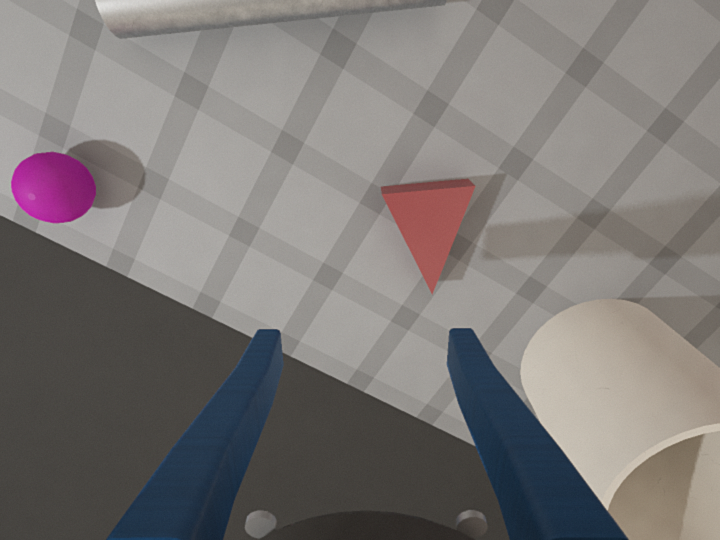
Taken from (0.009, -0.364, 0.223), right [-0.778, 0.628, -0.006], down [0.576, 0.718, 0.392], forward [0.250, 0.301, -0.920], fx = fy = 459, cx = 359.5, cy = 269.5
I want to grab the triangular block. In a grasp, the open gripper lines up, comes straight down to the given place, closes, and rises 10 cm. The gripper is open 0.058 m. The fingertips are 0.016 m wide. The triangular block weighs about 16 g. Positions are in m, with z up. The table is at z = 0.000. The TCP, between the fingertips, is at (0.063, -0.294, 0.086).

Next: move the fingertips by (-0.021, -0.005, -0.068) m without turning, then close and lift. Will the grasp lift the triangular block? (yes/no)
no

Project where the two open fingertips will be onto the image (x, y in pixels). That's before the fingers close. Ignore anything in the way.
(331, 239) and (454, 238)
